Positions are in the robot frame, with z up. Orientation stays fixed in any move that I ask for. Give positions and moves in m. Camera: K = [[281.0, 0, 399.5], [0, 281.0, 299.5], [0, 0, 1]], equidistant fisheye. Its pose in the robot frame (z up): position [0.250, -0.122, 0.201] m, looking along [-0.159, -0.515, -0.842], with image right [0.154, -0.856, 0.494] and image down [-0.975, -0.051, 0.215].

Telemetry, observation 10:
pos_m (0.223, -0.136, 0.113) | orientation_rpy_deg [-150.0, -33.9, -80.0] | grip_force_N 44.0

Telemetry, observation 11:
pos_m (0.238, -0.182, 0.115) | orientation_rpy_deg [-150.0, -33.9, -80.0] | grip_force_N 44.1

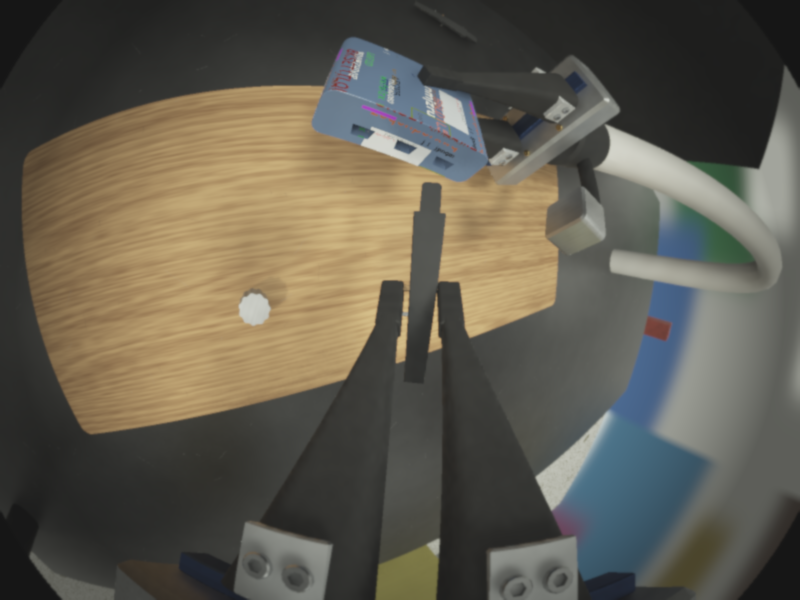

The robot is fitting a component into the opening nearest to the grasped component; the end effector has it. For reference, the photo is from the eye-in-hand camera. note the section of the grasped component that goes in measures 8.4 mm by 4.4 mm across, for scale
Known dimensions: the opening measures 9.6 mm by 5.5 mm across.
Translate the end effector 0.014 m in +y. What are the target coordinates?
(0.238, -0.168, 0.115)
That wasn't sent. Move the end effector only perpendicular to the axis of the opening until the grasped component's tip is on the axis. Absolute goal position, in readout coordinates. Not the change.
(0.239, -0.185, 0.119)
